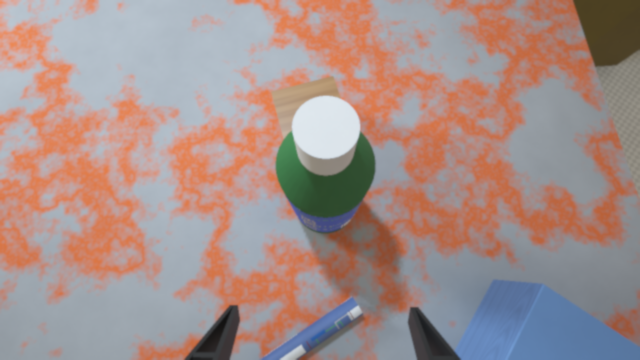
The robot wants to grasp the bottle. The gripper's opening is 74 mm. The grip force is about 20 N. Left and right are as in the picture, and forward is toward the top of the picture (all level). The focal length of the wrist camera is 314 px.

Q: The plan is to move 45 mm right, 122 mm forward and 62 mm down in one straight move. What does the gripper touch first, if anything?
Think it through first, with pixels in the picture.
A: Path of the gripper's tip: [323, 313] to [385, 120]
Height above the table: 137 mm to 75 mm
After 61 mm, a finger hits the bottle at [291, 199].
Answer: The bottle

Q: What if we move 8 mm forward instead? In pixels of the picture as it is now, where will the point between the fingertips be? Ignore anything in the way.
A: [323, 294]

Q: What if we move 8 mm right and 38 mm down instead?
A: [337, 303]

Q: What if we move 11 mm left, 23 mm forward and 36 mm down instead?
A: [304, 260]

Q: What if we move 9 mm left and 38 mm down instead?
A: [306, 303]

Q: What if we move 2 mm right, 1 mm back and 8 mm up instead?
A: [328, 320]

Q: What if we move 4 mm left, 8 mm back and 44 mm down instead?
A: [317, 317]

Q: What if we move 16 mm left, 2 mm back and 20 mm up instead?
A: [281, 327]
